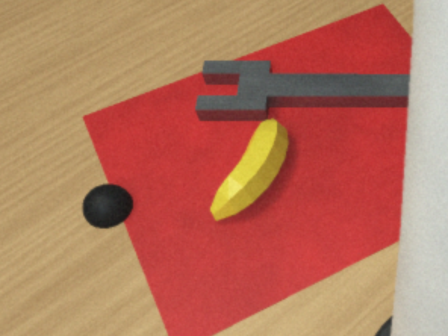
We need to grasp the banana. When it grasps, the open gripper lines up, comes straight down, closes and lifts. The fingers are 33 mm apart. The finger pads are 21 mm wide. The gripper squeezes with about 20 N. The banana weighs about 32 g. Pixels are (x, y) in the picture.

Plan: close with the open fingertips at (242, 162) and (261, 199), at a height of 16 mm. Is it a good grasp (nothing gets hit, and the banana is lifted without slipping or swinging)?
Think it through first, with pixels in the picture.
Way in: a finger hits the banana at (247, 152).
Answer: No
